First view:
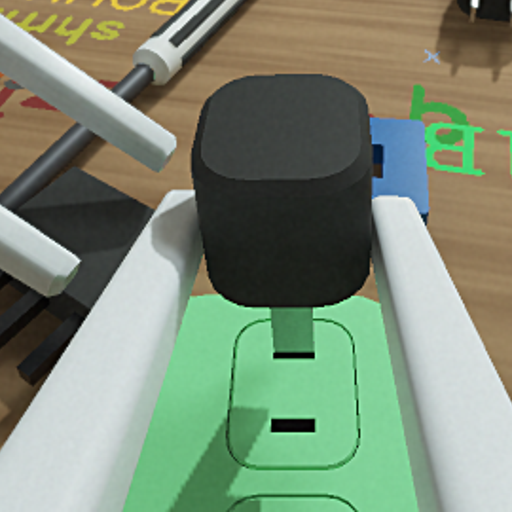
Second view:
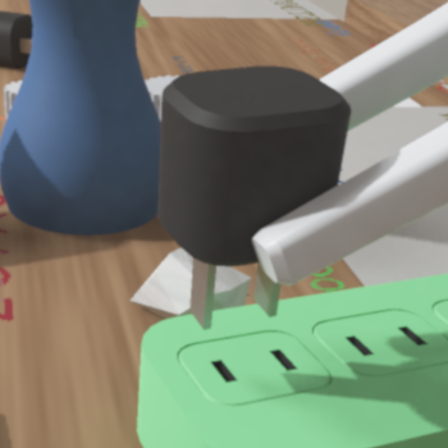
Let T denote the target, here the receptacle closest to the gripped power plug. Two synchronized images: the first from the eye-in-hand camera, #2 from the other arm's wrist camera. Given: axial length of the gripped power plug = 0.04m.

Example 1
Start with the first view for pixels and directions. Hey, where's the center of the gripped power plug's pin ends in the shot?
(295, 314)

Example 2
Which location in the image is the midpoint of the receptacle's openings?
(293, 387)

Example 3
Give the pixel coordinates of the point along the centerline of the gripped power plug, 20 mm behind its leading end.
(289, 228)

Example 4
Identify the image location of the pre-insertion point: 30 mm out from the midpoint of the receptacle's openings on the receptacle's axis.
(290, 271)

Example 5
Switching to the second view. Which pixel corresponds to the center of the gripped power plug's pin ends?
(232, 315)

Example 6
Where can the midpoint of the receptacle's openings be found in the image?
(253, 365)

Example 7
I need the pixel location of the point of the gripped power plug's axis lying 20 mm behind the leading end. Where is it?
(243, 212)

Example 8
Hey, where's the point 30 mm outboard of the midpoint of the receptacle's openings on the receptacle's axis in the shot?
(275, 218)

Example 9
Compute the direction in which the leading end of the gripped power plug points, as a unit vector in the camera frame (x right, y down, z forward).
[-0.02, 0.79, 0.61]

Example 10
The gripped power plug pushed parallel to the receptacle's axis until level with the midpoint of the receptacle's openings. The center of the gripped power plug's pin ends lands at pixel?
(226, 369)

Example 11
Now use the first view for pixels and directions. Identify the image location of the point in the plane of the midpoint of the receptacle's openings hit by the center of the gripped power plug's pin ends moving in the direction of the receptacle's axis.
(296, 356)

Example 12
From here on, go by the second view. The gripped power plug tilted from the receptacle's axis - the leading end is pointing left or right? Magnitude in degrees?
1.0° right

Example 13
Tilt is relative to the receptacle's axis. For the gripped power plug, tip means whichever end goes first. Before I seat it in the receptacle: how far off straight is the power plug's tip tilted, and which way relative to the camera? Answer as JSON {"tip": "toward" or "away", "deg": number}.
{"tip": "away", "deg": 2.8}

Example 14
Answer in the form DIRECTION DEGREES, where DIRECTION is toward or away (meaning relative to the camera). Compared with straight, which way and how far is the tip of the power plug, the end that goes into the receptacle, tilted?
away 2.8

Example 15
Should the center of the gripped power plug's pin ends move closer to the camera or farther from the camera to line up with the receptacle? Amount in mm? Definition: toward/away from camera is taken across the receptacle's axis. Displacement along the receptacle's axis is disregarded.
3 mm farther

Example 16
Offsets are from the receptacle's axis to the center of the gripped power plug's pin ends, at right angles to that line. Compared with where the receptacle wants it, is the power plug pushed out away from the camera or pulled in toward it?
Pulled in

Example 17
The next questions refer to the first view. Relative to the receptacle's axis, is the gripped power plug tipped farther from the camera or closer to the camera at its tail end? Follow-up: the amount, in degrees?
2.4° farther

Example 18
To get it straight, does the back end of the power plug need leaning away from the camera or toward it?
Toward the camera
